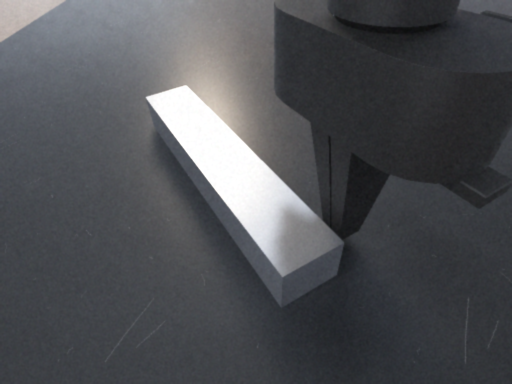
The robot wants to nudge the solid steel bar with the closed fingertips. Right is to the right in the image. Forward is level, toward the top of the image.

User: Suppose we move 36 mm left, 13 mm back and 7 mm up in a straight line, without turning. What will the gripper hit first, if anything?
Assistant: The solid steel bar
